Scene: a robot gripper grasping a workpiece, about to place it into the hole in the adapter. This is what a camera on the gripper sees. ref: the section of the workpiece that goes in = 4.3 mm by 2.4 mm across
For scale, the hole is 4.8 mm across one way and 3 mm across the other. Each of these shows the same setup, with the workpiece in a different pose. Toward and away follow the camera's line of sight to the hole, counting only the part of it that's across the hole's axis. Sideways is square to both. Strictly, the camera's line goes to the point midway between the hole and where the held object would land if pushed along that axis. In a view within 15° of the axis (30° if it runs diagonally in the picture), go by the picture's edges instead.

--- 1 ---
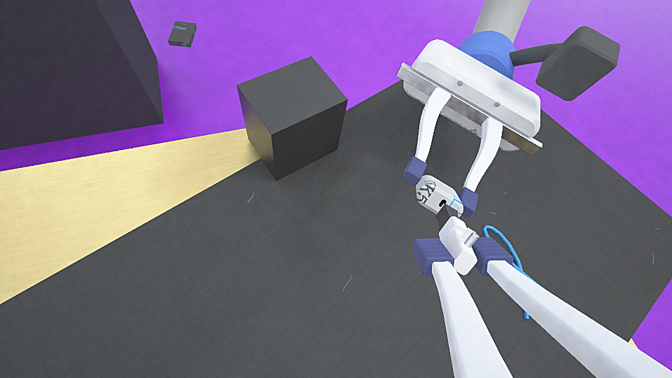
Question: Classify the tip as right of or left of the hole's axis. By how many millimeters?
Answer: 0 mm
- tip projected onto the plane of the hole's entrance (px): [442, 203]
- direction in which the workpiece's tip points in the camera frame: [0.21, -0.23, 0.95]

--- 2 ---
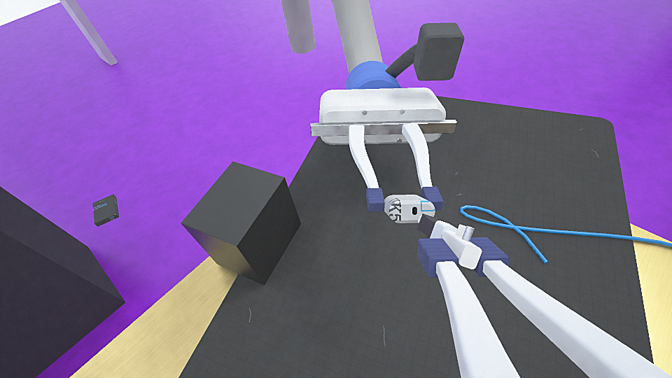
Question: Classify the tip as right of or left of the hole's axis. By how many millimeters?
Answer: 0 mm
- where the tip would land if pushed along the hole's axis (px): [414, 214]
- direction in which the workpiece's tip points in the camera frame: [0.00, -0.10, 1.00]

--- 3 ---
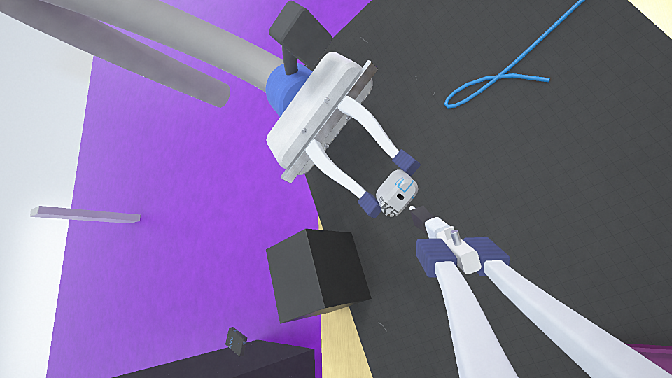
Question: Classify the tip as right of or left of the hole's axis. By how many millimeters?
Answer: 2 mm right
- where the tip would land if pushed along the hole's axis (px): [403, 197]
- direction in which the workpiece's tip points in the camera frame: [-0.08, -0.21, 0.97]

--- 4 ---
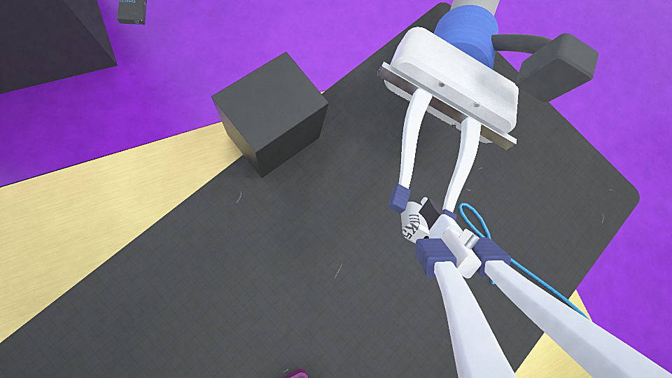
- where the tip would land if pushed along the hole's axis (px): [421, 189]
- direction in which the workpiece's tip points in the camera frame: [0.03, -0.31, 0.95]

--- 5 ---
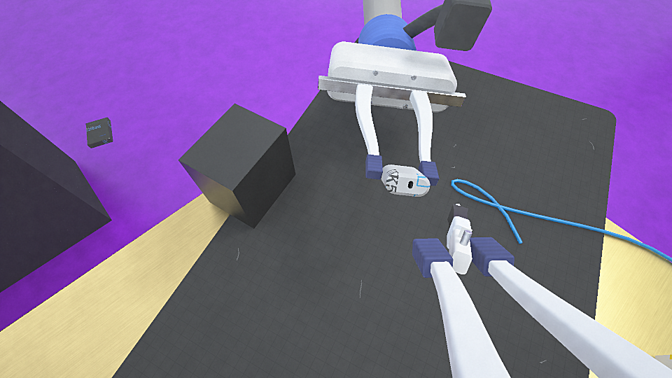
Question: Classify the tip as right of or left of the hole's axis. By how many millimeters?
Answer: 19 mm right
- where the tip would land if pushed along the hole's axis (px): [441, 193]
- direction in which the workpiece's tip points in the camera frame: [0.33, -0.24, 0.92]

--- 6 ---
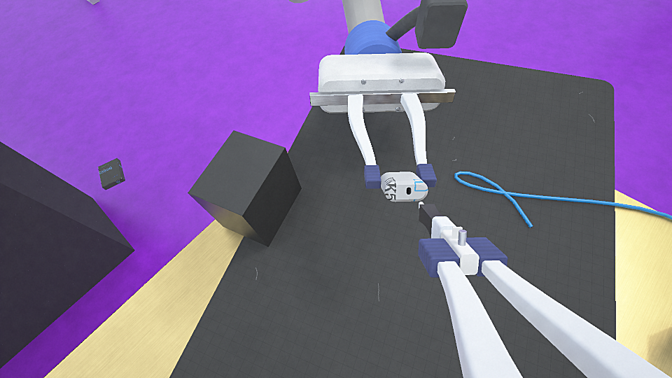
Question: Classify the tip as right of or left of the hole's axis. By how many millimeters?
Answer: 0 mm
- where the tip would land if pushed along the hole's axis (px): [408, 190]
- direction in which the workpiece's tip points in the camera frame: [0.00, -0.26, 0.97]

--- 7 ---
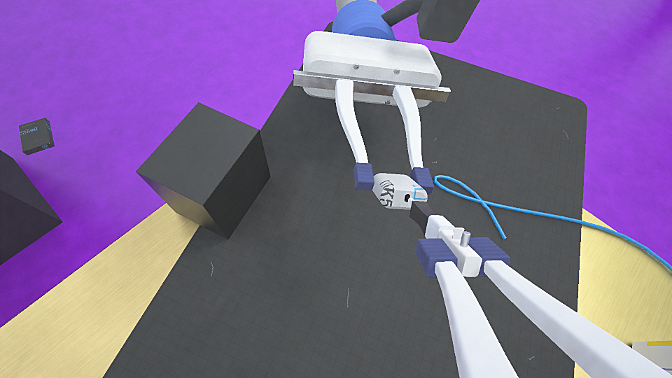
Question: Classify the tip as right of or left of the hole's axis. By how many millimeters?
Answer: 0 mm
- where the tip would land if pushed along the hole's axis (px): [407, 198]
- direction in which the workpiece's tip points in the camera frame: [-0.11, -0.30, 0.95]

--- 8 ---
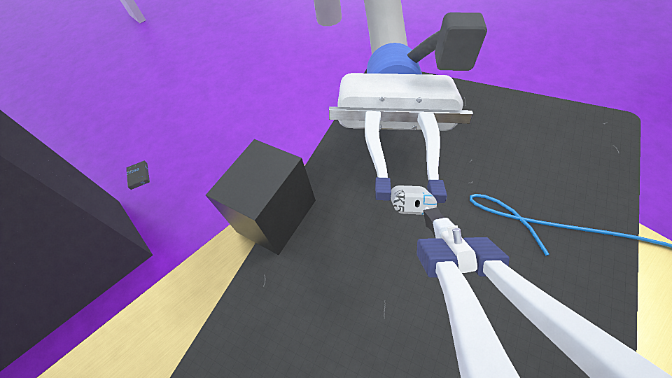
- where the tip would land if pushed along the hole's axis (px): [417, 198]
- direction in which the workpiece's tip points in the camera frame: [0.07, -0.19, 0.98]
